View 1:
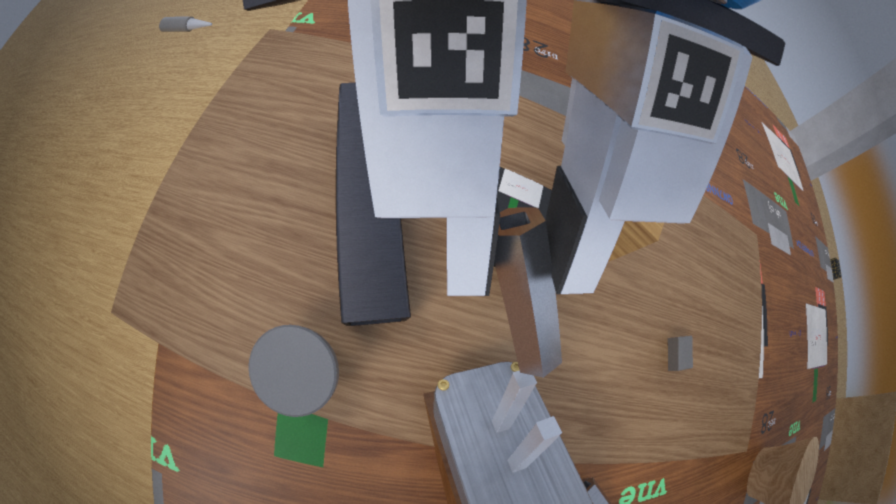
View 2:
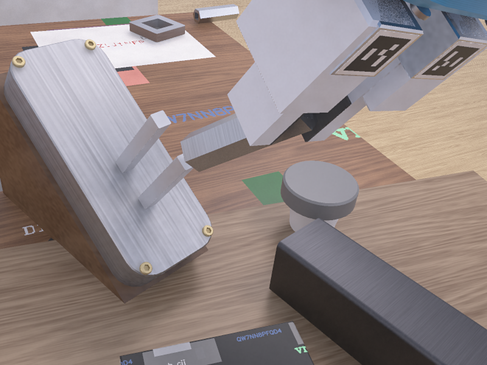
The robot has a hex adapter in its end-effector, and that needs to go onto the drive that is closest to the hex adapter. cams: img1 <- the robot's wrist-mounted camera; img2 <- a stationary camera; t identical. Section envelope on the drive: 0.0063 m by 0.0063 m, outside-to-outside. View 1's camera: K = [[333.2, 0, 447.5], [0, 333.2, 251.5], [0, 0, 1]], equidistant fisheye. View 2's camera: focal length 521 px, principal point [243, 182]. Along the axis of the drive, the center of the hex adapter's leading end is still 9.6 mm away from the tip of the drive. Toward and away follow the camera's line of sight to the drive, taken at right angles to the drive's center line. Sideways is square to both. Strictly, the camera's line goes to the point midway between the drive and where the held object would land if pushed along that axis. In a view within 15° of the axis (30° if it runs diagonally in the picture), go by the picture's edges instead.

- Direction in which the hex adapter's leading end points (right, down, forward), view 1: [0.28, 0.84, 0.47]
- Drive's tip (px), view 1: [524, 377]
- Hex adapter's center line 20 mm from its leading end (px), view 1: [531, 312]
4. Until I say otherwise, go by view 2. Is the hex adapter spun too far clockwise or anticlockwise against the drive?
clockwise
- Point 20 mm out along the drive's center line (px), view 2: [211, 136]
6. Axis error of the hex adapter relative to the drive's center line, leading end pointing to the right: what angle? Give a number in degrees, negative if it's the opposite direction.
-18
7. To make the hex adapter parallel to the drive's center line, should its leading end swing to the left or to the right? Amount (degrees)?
18° right
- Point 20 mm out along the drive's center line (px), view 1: [541, 342]
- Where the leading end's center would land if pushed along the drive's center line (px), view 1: [531, 375]
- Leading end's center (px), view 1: [538, 359]
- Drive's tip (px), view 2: [187, 160]
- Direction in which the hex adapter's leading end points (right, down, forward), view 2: [-0.79, 0.26, 0.55]
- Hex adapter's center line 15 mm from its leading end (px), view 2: [225, 139]
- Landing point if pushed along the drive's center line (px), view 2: [182, 163]
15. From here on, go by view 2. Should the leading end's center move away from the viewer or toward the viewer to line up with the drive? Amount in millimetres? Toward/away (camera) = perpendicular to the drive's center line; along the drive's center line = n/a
2.5 mm away
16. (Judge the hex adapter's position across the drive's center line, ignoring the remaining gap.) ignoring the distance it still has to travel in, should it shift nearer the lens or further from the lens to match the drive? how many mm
further from the lens, 2.5 mm
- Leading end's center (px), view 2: [193, 152]
